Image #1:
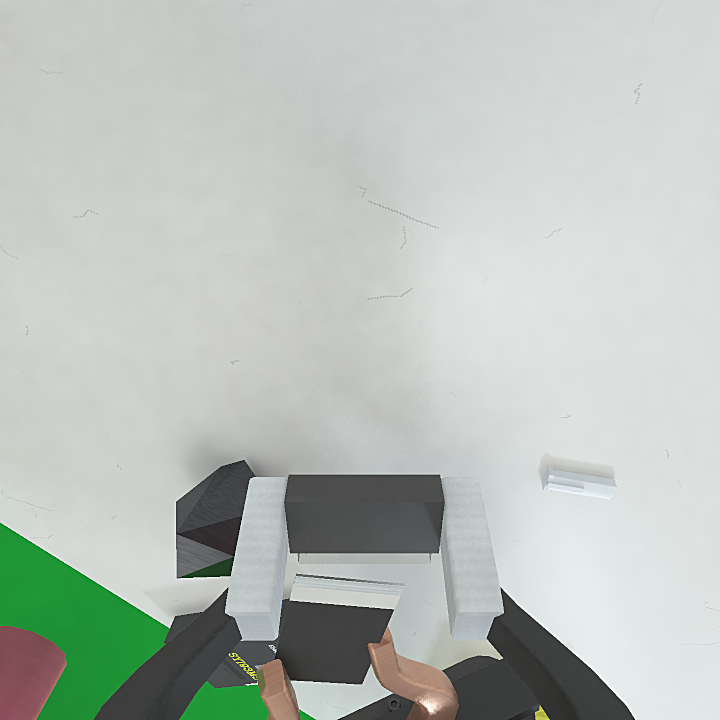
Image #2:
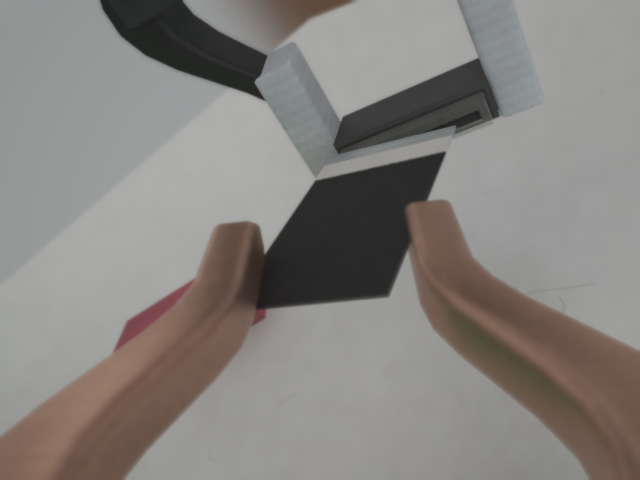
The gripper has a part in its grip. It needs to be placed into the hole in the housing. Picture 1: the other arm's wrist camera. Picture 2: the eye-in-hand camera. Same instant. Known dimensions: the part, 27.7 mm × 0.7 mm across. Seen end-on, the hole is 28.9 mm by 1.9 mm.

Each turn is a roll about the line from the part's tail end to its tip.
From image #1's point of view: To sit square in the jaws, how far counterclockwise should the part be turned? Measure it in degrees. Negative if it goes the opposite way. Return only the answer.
17.7
